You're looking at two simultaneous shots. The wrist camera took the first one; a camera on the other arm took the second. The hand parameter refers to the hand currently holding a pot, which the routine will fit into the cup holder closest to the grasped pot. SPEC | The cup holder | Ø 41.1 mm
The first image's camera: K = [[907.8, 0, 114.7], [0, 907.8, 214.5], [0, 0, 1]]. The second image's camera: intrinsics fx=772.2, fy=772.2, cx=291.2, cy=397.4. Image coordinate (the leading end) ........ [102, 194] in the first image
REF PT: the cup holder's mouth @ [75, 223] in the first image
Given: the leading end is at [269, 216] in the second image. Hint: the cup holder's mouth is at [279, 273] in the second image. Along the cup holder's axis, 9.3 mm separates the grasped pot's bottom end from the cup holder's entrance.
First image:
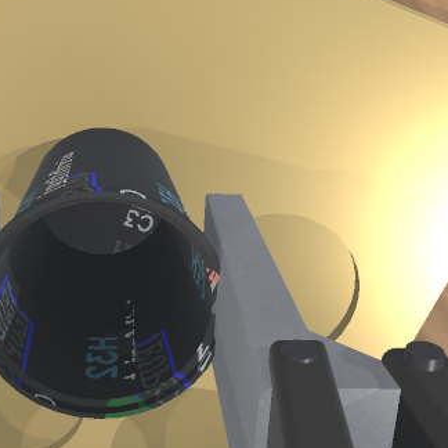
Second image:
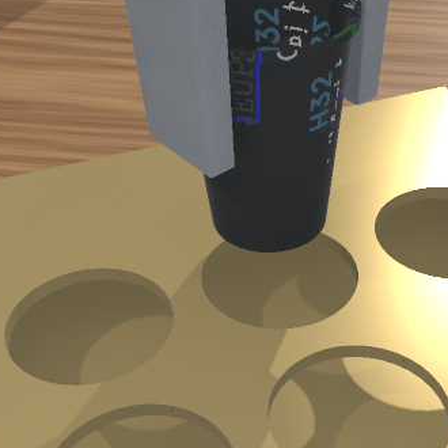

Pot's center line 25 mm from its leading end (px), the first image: [101, 240]
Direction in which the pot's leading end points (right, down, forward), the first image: [-0.01, -0.38, 0.93]
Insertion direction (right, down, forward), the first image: [-0.01, -0.38, 0.93]
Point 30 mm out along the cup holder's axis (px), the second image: [278, 174]
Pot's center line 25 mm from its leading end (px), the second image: [267, 129]
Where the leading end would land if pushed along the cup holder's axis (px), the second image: [270, 244]
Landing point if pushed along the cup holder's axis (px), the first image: [102, 179]
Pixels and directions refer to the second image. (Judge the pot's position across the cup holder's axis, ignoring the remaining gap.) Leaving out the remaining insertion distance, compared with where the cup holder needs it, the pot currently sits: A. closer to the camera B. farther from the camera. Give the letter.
B
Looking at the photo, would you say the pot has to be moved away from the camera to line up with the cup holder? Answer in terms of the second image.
No
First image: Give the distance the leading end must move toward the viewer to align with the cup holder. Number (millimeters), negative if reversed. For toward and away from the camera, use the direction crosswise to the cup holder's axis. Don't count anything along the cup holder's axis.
-11
